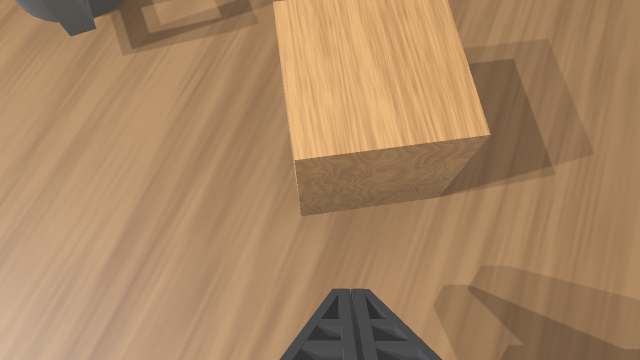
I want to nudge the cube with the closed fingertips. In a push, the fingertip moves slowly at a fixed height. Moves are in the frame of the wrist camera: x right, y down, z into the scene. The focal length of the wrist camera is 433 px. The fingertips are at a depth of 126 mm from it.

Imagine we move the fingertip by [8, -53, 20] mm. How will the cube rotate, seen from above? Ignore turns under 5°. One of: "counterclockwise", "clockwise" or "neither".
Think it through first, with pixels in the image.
The push goes from [350, 302] to [370, 128].
In the image, it goes mostly up.
The center of mass is at [365, 110]. Projected to the push's height, it's at [372, 77].
The push's line passes through the center of mass.
Pushing up, through the center of mass, slides it with almost no turn.
Answer: neither

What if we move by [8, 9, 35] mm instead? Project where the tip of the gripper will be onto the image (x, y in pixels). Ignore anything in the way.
[364, 301]
